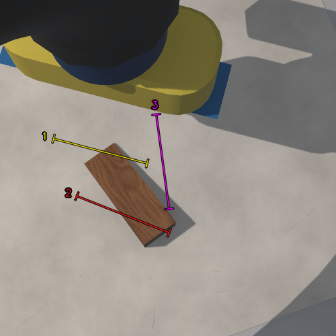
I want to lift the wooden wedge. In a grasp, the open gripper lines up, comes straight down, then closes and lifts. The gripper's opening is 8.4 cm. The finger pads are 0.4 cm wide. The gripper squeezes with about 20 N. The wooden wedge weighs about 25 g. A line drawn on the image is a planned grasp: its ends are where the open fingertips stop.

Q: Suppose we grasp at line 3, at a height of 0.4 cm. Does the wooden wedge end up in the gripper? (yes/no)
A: no
